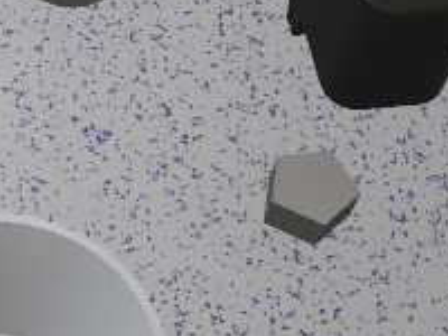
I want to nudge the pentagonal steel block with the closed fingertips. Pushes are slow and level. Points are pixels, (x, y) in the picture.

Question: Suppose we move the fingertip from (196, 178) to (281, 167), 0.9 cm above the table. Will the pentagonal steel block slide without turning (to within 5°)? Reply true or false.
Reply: false
